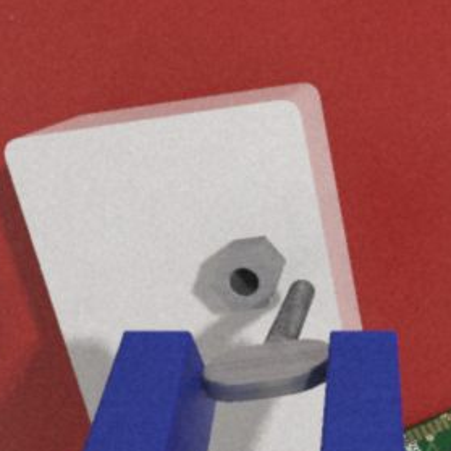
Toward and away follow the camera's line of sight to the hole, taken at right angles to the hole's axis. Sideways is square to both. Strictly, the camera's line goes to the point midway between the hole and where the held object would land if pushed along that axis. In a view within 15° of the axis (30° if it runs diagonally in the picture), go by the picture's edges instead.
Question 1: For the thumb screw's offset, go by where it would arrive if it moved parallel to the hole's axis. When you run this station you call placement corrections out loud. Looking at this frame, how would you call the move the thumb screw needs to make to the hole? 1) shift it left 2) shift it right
1
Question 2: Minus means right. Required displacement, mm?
10.6 mm
